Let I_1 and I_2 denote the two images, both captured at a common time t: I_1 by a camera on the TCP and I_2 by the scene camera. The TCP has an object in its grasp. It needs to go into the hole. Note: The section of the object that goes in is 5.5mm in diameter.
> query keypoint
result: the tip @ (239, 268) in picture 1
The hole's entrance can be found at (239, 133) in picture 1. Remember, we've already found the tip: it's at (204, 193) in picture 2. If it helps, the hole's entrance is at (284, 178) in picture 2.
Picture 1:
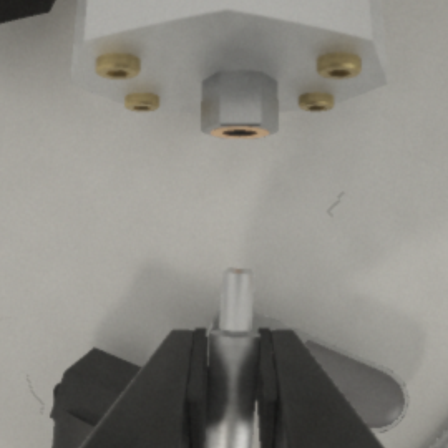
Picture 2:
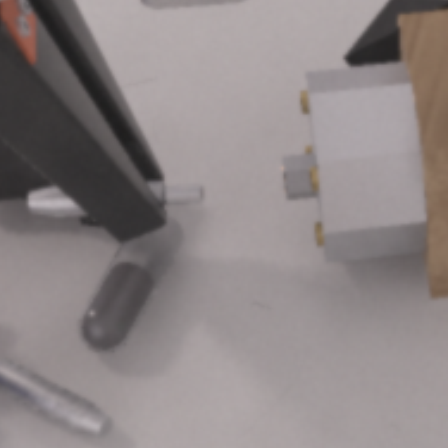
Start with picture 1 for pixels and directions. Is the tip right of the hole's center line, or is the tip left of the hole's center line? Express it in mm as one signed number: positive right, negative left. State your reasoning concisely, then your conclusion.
Tip at (239, 268), hole at (239, 133)
Gap along the axis ≈ 22.2 mm
Pushed straight in, it lands at (239, 135)
Its miss has a component of 0.8 px left
Scale that way ≈ 6.03 px/mm
Offset = 0.8 / 6.03 = 0.1 mm
Answer: -0.1

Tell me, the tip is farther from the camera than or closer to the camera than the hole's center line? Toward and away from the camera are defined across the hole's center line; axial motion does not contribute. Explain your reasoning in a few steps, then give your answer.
Picture 1: tip at (239, 268), hole at (239, 133)
Picture 2: tip at (204, 193), hole at (284, 178)
Let g be the gap along the axis, d the offset away from picture 1's camera, and s the offset to the right in picture 1
s ≈ -0.1 mm
In picture 1 it looks 22.3 mm out along the axis: 0.98 g + 0.2 d = 22.3
In picture 2 it looks 1.8 mm across the axis (down is positive): 0.75 d + 0.66 s = 1.8
Solving: g = 22.2 mm, d = 2.5 mm
Answer: farther

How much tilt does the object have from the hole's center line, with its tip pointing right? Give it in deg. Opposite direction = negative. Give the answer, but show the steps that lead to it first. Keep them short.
Tip at (239, 268)
30 mm back along its center line: (228, 439)
If it were straight, that would be at (238, 437)
The difference has a component of 10.0 px left
At about 5.71 px/mm, that's 10.0 / 5.71 = 1.8 mm
Its tail end leans asin(1.8 / 30) = 3° that way, so its tip points right
Answer: 3
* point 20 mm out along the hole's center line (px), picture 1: (239, 255)
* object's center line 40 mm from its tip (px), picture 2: (55, 201)
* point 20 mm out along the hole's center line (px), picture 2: (211, 186)
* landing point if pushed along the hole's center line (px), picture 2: (284, 184)

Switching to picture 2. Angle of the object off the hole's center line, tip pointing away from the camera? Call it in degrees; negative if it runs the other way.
-1
